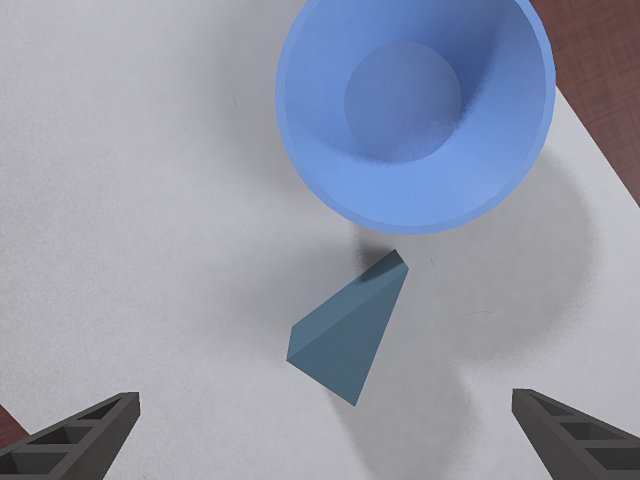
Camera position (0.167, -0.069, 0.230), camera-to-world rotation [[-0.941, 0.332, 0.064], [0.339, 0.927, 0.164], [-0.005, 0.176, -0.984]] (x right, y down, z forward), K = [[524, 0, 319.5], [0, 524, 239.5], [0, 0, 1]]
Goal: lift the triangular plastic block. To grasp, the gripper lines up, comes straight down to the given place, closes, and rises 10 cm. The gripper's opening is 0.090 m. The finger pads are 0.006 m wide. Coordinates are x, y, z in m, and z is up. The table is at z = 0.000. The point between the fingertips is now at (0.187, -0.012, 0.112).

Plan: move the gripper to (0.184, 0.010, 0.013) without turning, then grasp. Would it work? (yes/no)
yes

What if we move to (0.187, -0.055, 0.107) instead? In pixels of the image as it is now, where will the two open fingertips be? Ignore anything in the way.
(74, 231) and (452, 227)

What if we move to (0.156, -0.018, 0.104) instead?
(254, 327) and (614, 323)

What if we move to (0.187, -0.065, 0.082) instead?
(101, 187) and (421, 183)
